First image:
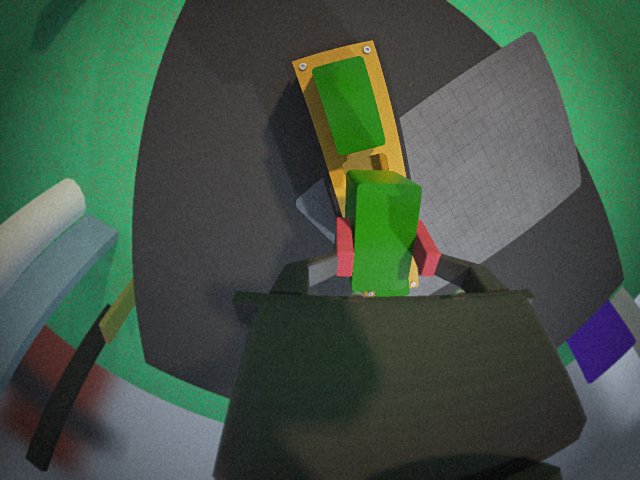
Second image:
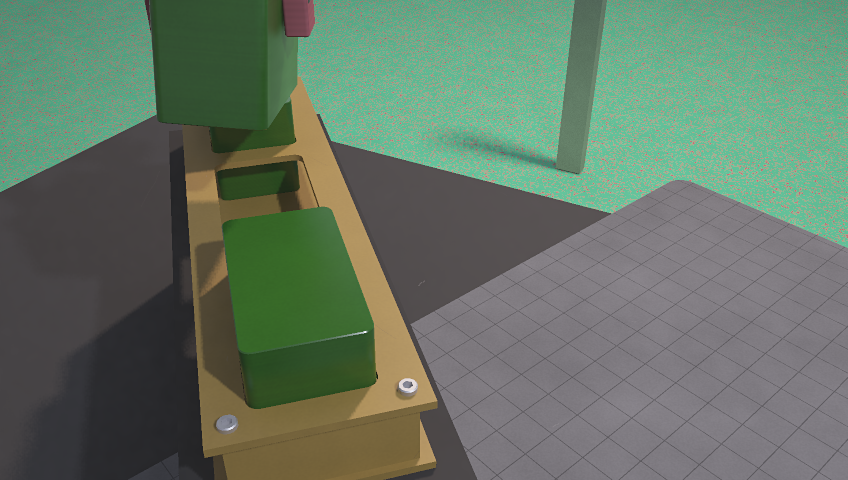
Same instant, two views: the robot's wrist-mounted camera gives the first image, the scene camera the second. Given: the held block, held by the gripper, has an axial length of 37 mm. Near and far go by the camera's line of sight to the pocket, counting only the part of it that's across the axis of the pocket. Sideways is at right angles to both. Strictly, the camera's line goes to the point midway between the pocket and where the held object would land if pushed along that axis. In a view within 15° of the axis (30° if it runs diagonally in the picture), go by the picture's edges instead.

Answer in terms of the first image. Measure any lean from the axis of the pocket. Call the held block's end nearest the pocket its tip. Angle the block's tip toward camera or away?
toward

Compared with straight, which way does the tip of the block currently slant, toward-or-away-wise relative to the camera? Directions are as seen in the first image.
Away from the camera

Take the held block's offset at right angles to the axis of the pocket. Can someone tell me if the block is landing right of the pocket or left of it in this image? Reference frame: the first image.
It's landing left of it.

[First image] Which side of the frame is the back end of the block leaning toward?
Right

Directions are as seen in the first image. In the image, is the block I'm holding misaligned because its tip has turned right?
No

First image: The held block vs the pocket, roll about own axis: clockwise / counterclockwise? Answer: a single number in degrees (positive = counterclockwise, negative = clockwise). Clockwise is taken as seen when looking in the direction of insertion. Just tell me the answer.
-17.1

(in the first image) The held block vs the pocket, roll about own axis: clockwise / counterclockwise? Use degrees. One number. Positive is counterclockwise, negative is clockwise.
-17.1
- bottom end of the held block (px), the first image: (369, 216)
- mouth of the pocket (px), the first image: (372, 194)
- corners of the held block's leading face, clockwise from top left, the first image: (346, 169), (397, 171), (388, 256), (343, 258)
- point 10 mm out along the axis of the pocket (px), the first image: (374, 200)
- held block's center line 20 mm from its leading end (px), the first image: (377, 228)
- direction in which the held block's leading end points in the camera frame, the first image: [-0.03, -0.42, 0.91]
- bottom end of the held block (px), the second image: (234, 100)
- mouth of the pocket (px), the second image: (267, 197)
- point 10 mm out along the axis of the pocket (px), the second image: (263, 170)
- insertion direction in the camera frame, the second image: [0.00, 0.83, 0.55]
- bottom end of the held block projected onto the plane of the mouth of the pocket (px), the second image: (248, 197)
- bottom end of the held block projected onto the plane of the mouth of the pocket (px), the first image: (363, 194)

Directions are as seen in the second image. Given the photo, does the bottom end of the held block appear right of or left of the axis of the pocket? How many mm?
6.0 mm left

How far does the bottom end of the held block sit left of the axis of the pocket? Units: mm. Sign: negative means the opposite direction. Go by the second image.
6.0
